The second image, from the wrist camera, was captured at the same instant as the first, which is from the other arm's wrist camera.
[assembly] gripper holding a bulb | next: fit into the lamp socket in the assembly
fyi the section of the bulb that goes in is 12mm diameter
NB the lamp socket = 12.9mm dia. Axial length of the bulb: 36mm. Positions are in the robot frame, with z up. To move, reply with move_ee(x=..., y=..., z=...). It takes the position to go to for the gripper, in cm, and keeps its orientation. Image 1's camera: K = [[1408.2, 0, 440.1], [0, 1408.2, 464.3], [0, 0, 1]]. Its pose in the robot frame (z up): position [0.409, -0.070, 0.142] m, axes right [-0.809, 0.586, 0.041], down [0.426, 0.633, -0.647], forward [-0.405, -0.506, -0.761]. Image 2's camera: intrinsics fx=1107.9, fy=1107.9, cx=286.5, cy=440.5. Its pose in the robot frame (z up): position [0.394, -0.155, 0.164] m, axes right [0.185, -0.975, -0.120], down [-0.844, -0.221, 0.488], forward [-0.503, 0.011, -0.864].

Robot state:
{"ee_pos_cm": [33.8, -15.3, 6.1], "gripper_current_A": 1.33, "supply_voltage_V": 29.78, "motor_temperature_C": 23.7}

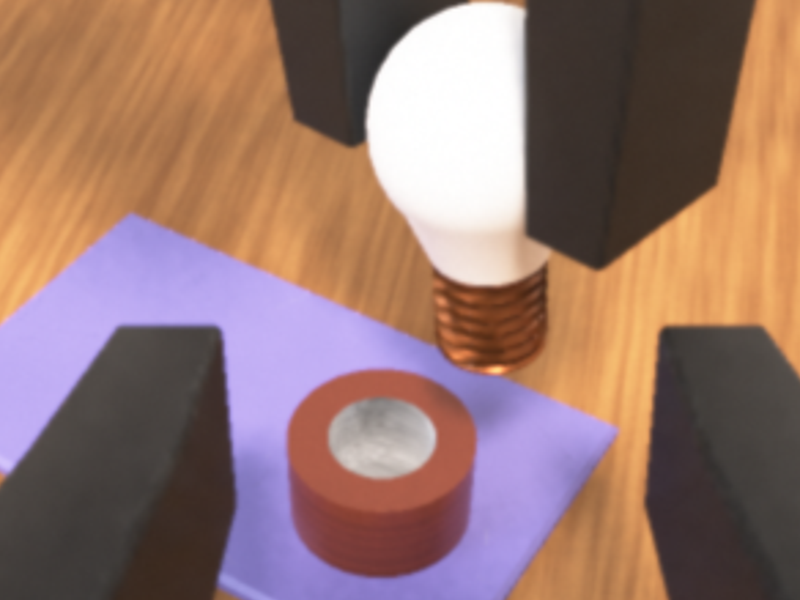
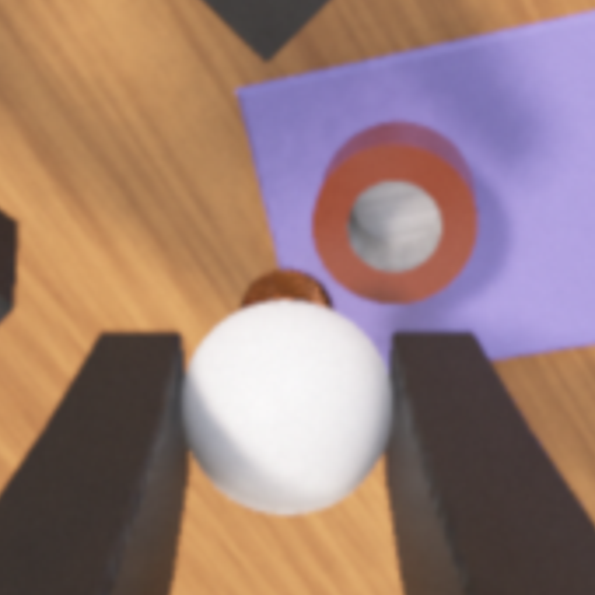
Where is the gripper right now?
[33.8, -15.3, 6.1]
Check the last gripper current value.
1.33 A
